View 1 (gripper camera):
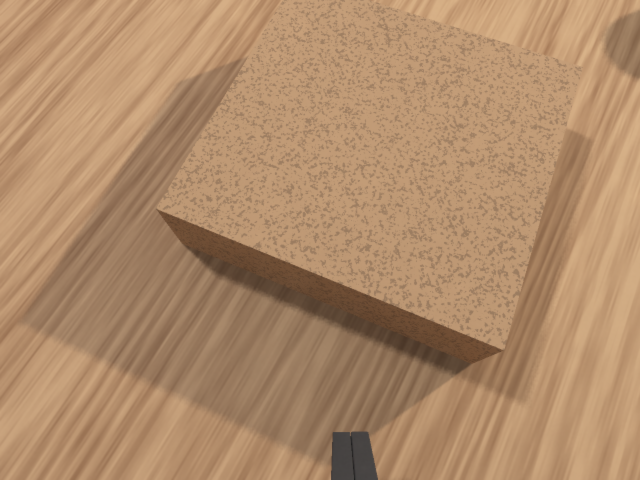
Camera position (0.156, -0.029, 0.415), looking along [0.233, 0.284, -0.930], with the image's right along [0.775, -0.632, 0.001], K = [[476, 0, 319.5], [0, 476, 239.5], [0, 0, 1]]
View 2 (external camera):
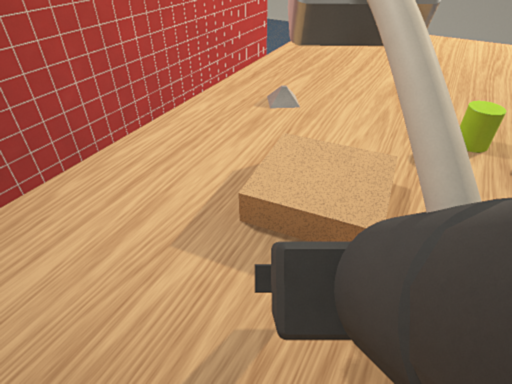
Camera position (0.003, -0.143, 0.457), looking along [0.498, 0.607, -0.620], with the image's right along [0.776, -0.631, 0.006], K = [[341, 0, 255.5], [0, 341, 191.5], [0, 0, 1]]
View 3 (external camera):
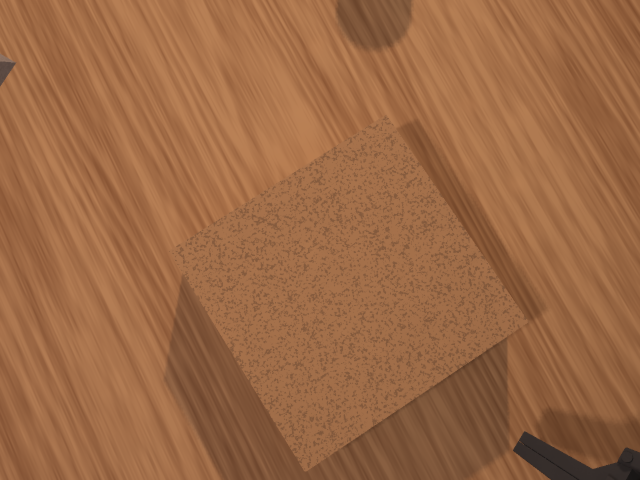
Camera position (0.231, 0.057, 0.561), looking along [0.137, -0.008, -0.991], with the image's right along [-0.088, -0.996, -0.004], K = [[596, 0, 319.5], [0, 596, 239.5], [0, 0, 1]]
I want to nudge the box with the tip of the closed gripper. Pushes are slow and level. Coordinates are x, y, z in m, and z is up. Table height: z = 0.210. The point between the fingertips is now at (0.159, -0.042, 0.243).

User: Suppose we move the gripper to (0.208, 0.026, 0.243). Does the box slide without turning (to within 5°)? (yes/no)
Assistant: no

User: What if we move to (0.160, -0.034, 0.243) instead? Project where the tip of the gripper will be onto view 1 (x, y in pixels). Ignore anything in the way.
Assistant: (337, 431)

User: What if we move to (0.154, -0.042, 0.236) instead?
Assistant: (336, 464)
